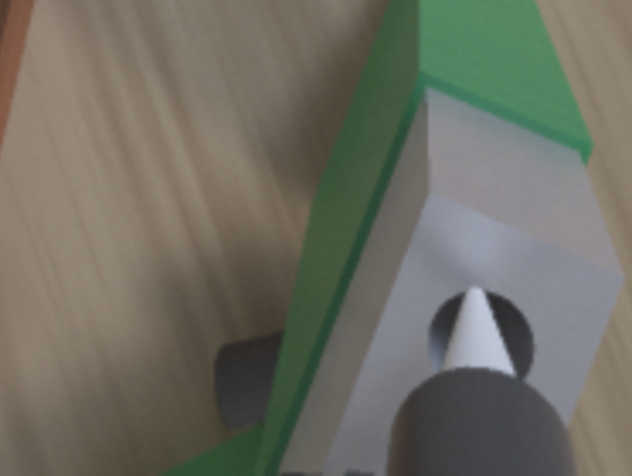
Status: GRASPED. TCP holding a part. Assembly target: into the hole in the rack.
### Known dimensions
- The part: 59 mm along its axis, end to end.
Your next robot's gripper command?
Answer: Tilt the part's tail end 2° right, pivoting on its tip. Shift the part 6.0 mm farther from the camera. Then guide it straight in.
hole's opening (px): (480, 344)
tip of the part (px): (475, 297)
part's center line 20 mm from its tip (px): (479, 423)
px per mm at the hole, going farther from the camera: 9.2
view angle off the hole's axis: 32°
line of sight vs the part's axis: 29°
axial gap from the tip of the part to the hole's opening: 1.5 mm
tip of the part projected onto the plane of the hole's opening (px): (474, 290)
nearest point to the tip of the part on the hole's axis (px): (481, 353)
